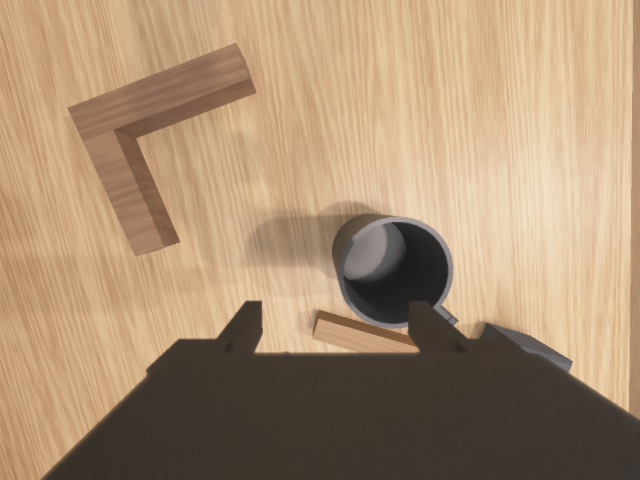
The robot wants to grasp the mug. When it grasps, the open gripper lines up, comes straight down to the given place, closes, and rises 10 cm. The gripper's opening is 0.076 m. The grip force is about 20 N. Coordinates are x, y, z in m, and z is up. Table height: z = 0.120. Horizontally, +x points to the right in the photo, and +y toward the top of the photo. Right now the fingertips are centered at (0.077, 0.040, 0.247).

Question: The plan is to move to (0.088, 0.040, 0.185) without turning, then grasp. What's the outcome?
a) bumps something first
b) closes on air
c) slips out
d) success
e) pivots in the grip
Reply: d

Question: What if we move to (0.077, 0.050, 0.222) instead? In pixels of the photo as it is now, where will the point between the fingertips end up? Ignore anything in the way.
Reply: (332, 284)
